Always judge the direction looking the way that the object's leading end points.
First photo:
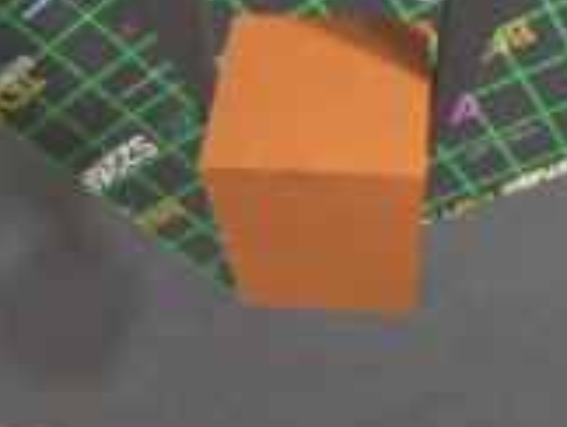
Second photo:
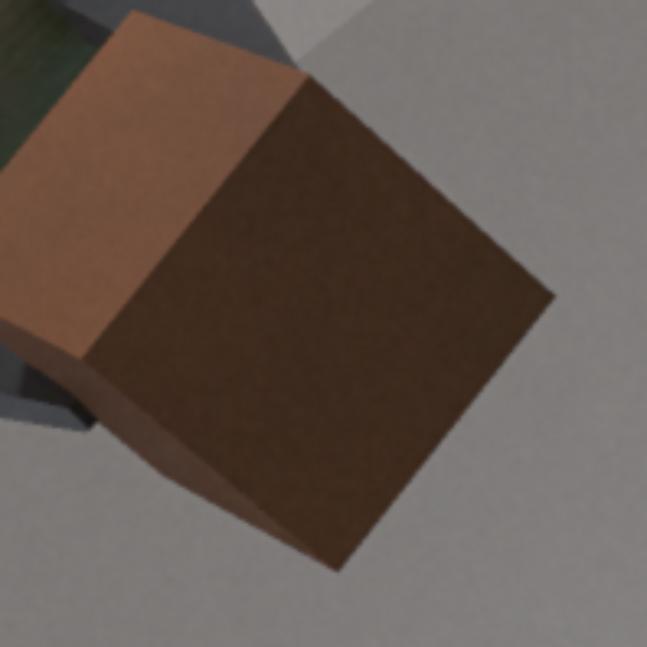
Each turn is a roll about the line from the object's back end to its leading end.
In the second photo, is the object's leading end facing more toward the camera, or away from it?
Toward

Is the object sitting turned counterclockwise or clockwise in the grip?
Clockwise

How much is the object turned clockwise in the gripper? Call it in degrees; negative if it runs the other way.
6
